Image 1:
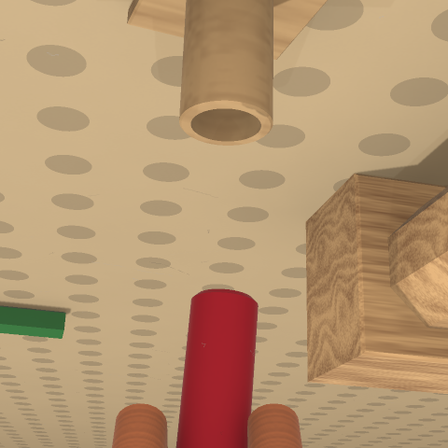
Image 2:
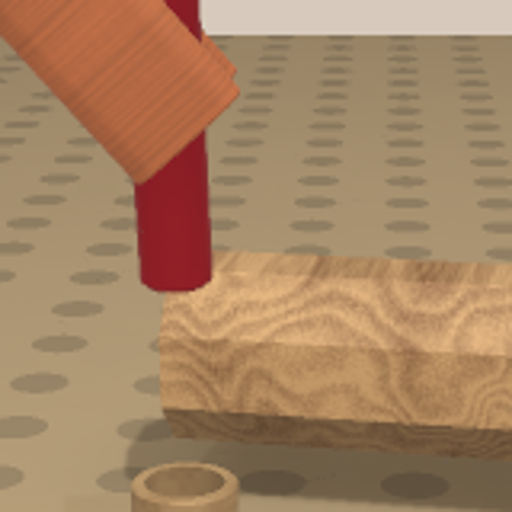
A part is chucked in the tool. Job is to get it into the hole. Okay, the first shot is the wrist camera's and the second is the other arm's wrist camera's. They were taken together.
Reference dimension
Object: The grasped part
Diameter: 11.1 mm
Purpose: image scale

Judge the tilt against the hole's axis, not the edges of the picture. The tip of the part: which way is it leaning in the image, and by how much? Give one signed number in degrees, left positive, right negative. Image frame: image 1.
-3.0°
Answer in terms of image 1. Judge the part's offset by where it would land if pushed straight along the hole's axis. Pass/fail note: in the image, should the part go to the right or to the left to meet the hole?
To the left
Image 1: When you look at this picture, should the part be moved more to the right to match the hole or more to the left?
left
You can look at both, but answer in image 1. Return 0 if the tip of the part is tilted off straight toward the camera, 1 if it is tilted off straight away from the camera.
1
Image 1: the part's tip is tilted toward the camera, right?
no
